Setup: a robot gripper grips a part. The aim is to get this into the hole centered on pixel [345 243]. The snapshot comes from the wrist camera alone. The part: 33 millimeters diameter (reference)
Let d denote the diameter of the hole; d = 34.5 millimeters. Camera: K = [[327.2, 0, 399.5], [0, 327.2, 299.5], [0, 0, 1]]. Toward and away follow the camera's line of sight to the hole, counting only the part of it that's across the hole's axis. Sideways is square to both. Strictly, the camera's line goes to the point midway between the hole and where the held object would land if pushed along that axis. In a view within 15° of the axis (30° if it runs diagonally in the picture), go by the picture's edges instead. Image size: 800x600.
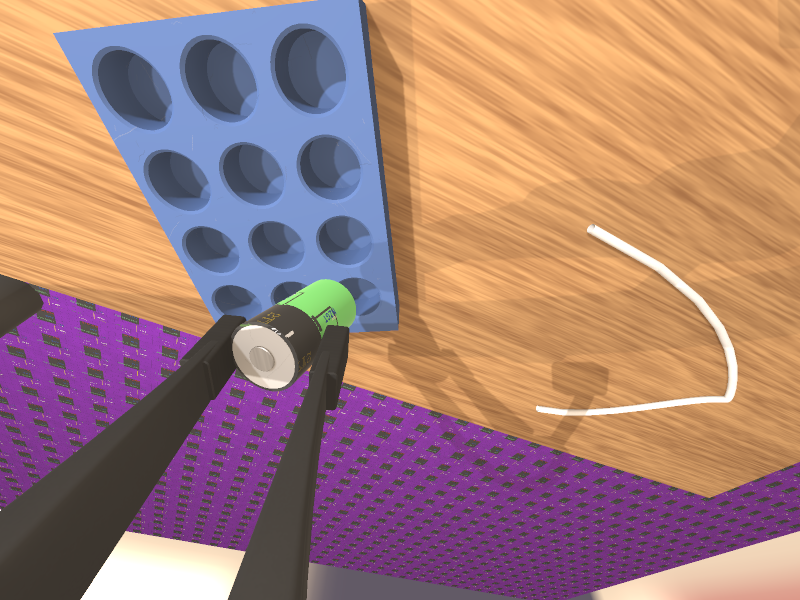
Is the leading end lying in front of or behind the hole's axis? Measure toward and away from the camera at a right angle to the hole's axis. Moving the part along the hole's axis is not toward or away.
Behind
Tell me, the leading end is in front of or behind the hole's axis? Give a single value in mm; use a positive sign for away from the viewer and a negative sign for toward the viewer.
+19.3
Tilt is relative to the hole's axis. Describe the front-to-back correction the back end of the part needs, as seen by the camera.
Leaning away from the camera
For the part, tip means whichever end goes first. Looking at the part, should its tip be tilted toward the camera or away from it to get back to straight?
toward
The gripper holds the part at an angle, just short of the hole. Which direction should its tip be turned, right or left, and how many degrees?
Left, 19 degrees
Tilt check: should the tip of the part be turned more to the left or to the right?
left
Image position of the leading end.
(330, 306)
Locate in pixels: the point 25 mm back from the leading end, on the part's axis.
(307, 323)
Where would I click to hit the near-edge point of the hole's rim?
(352, 220)
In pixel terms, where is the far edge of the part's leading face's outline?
(321, 327)
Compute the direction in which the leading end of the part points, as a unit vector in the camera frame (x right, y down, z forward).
[0.26, -0.34, 0.90]
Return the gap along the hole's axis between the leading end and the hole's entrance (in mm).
42.0
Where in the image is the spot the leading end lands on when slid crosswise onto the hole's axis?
(332, 278)
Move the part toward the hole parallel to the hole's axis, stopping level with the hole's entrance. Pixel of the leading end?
(342, 268)
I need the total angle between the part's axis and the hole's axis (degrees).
21
